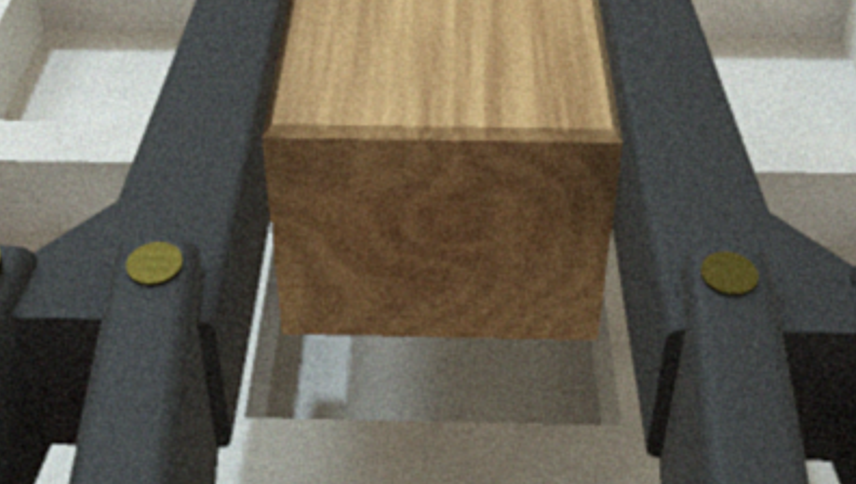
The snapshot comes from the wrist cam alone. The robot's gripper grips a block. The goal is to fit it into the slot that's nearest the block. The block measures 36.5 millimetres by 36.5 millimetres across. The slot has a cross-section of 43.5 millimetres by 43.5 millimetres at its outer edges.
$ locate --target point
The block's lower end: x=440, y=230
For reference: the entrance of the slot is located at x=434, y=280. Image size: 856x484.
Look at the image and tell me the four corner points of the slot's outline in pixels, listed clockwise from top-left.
x=285, y=164, x=587, y=169, x=621, y=425, x=243, y=417
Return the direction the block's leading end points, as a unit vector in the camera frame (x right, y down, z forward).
[0.01, 0.81, 0.59]
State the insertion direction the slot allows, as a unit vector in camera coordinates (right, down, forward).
[0.01, 0.81, 0.59]
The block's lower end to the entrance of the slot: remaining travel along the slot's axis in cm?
0.65 cm
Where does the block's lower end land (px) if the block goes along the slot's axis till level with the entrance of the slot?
x=440, y=266
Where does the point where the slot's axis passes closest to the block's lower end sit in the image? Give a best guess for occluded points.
x=434, y=244
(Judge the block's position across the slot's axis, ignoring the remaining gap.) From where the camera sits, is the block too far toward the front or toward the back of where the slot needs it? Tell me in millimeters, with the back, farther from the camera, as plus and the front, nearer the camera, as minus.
+2.5 mm
